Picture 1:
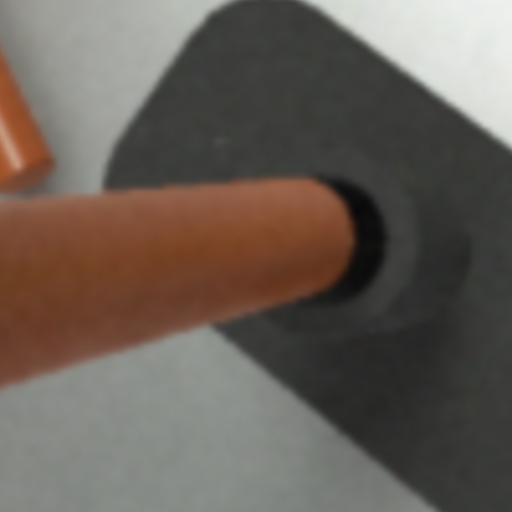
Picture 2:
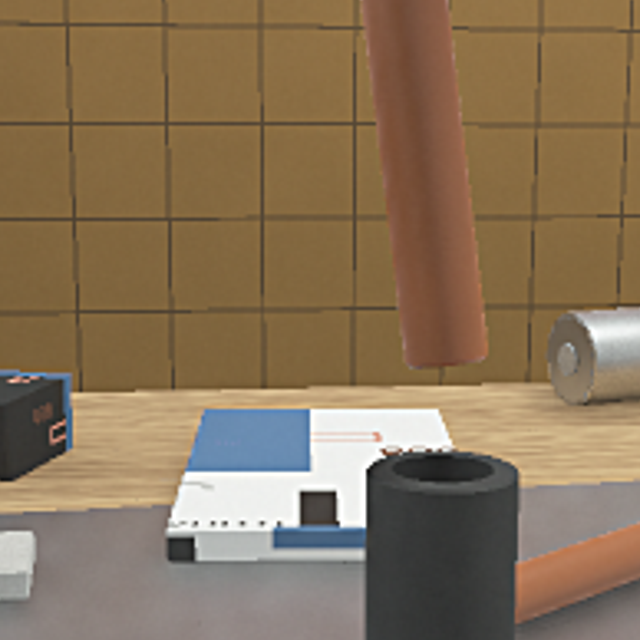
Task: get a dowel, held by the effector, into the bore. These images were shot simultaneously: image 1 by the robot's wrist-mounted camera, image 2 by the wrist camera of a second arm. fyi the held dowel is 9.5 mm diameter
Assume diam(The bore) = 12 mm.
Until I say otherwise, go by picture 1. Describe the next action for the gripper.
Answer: Tilt the dowel's back end 7 deg right and 6 deg up in the image, pivoting on its tip. Then push it straight in.
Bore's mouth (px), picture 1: [321, 241]
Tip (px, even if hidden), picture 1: [298, 236]
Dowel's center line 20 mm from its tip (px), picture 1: [192, 256]
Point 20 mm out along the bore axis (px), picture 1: [264, 232]
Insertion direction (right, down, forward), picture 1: [0.34, -0.05, 0.94]
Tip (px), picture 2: [447, 362]
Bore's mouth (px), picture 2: [442, 468]
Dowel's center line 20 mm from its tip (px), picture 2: [426, 185]
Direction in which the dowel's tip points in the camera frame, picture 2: [0.13, 0.98, 0.14]
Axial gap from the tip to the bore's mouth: 12.7 mm
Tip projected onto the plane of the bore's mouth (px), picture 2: [445, 470]
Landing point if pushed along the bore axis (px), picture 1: [330, 242]
